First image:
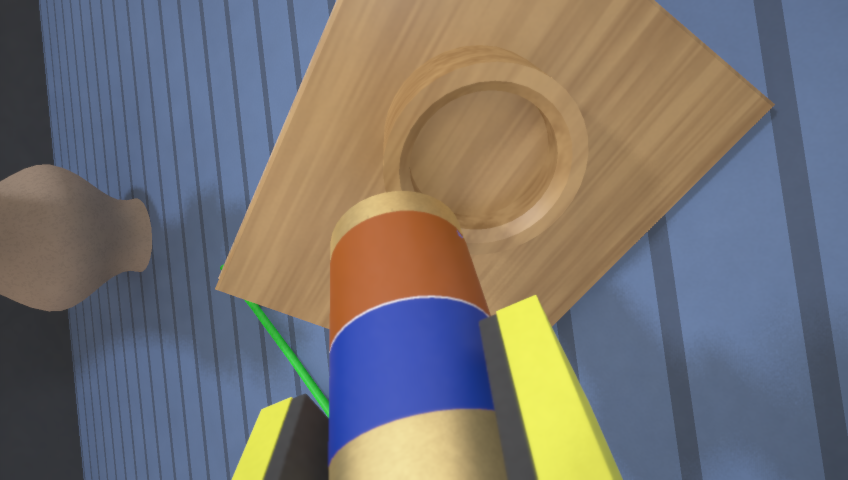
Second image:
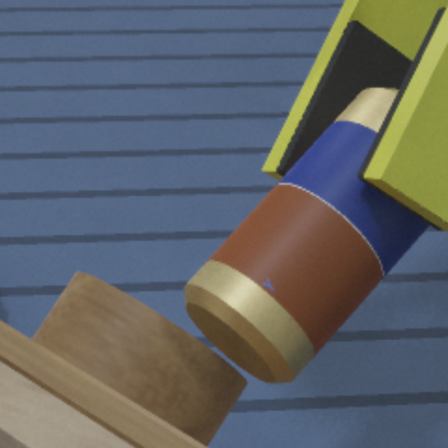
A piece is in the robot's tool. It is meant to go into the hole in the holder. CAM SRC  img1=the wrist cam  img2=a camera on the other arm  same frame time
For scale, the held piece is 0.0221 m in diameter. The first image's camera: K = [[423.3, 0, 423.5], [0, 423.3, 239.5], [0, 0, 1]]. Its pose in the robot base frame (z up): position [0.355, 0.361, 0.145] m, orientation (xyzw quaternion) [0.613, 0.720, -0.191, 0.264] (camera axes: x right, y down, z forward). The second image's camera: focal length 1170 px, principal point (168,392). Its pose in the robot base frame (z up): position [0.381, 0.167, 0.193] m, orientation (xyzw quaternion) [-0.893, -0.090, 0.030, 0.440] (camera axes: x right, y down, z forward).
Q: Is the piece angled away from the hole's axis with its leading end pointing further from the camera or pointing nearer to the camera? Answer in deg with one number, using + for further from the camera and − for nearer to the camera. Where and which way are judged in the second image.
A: -5
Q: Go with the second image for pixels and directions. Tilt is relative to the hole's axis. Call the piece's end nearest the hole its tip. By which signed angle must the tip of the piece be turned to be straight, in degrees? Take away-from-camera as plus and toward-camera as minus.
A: +5°
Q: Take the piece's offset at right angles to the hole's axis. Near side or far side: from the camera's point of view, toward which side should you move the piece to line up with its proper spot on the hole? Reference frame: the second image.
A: Far side
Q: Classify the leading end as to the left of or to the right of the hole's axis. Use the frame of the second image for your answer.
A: right
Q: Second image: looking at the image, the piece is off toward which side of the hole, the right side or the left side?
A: the right side
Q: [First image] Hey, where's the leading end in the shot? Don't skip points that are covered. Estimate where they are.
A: (395,236)
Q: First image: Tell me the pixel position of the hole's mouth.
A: (485,171)
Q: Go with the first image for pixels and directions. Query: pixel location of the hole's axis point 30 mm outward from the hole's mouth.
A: (539,288)
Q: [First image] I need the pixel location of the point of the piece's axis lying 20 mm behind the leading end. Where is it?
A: (411,331)
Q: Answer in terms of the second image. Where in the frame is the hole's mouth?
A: (161,328)
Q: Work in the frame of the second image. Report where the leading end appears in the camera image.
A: (229,343)
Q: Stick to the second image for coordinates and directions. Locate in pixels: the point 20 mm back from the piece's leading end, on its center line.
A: (313,249)
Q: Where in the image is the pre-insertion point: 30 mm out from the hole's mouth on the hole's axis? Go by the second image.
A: (258,179)
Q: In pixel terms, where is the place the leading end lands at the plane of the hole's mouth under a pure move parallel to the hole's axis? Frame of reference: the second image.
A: (222,355)
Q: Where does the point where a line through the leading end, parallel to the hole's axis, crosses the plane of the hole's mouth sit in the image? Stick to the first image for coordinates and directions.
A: (395,230)
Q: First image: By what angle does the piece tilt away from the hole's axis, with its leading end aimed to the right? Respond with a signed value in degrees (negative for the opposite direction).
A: -3
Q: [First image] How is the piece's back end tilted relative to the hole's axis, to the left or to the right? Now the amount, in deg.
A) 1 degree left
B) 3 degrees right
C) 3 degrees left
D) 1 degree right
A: B
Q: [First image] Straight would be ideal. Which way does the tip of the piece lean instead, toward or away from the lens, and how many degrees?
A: Toward the lens, 10°
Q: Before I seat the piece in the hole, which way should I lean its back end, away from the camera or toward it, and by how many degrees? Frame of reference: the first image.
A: Toward the camera, by 10 degrees.
